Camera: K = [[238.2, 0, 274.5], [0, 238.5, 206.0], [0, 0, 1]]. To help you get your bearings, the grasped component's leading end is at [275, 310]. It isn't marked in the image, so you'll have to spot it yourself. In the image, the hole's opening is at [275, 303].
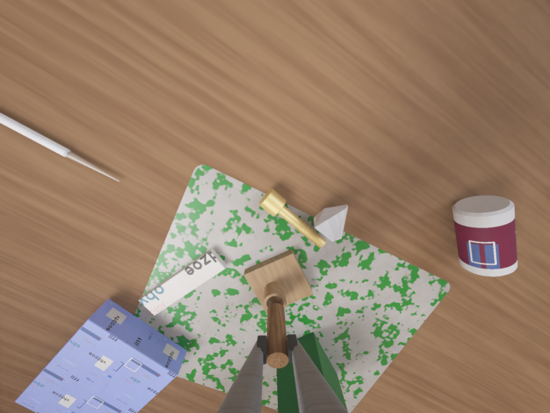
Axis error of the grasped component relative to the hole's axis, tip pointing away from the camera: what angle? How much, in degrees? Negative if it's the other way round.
-3

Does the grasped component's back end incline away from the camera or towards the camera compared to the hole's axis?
Away
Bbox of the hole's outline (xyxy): [266, 296, 283, 310]
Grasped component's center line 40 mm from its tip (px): [277, 358]
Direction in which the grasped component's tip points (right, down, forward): [-0.02, -0.34, 0.94]
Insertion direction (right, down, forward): [-0.03, -0.28, 0.96]
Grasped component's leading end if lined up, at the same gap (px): [275, 311]
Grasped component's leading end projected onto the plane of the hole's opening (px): [275, 302]
